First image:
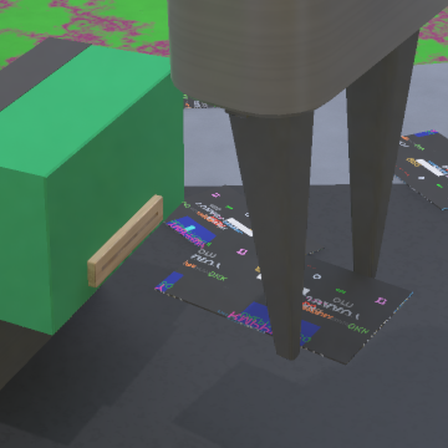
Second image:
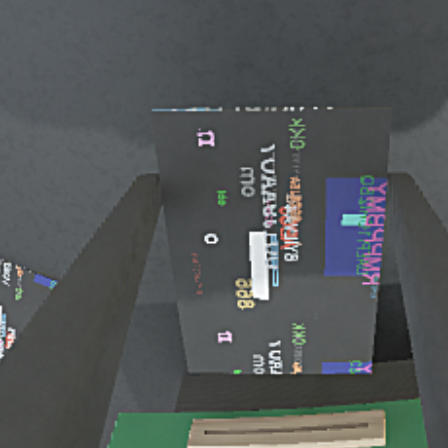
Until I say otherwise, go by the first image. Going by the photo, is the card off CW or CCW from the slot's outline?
It's off 4° CCW.
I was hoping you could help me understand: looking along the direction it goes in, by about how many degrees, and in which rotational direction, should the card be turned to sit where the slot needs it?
4° clockwise
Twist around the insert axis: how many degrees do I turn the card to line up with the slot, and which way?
4°, clockwise
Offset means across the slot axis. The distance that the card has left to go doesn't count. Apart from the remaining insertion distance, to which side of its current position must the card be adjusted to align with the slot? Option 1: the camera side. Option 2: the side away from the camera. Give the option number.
2
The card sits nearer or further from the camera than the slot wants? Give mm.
Nearer, 4.6 mm.
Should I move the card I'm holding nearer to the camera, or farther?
I should move it farther.
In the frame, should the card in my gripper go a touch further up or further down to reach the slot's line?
up
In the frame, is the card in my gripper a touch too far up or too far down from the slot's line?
down
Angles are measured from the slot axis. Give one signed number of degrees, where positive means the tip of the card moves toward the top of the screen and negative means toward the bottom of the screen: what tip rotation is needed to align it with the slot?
-5
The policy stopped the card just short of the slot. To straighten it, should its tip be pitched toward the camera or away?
Its tip should be pitched toward the camera.
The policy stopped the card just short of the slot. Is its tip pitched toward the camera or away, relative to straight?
Its tip is pitched away from the camera.
